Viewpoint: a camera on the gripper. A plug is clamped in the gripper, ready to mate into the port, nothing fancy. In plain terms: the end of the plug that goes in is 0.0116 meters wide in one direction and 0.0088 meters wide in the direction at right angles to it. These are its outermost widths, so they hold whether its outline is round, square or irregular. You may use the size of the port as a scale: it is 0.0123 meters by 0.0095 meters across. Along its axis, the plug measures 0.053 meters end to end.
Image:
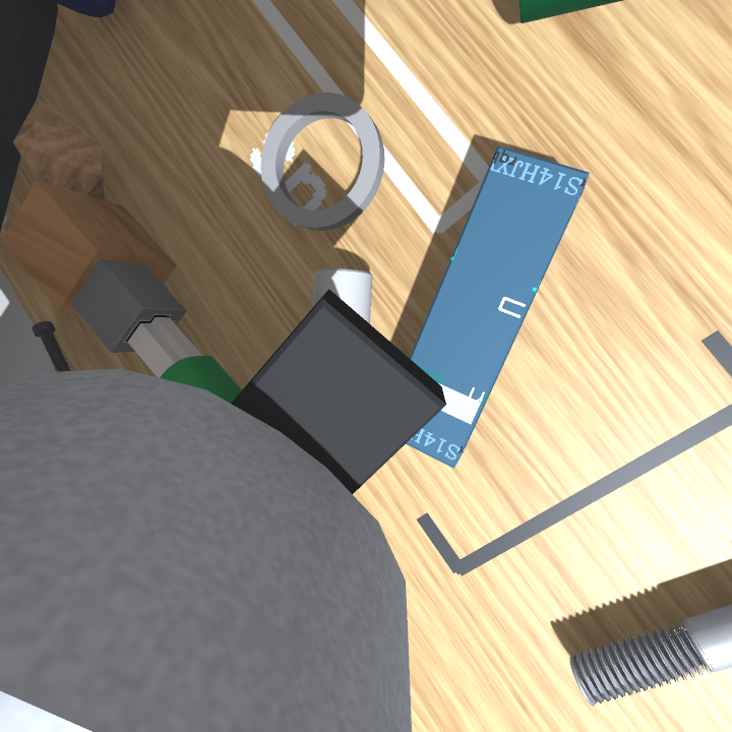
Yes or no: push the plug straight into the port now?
Yes. It's lined up and straight, so guide it straight in.
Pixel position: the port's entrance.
(150, 331)
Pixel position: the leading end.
(150, 331)
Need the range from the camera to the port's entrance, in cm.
13.9 cm
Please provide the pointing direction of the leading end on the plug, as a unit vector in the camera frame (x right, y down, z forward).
[-0.68, -0.71, 0.18]
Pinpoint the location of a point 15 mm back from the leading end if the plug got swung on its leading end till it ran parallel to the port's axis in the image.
(185, 372)
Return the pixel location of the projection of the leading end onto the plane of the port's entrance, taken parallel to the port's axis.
(150, 331)
